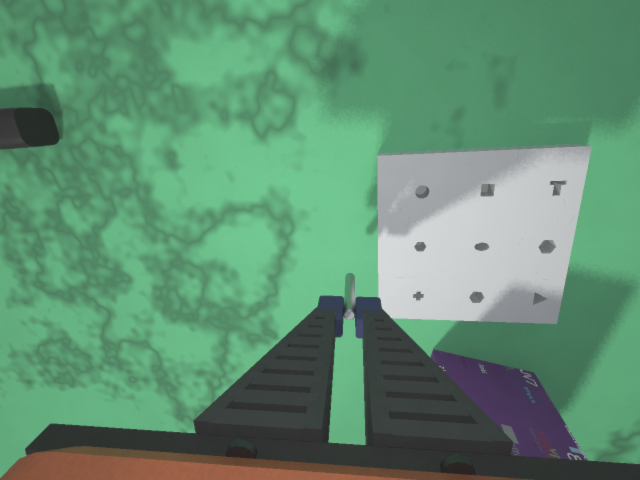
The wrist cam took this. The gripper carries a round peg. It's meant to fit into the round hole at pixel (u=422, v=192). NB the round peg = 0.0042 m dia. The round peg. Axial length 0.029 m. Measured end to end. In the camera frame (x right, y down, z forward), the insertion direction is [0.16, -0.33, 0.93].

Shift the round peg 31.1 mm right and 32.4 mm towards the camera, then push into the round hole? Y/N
No. Tilt the round peg's back end 4° left, pivoting on its tip. Then make that move, and push it straight in.
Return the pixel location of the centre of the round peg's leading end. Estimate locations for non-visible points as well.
[350, 276]
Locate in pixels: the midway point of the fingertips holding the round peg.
[349, 305]
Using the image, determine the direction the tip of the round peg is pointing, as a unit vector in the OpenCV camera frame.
[0.08, -0.33, 0.94]
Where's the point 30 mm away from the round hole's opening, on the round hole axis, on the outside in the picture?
[433, 211]
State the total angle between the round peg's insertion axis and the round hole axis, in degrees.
4°
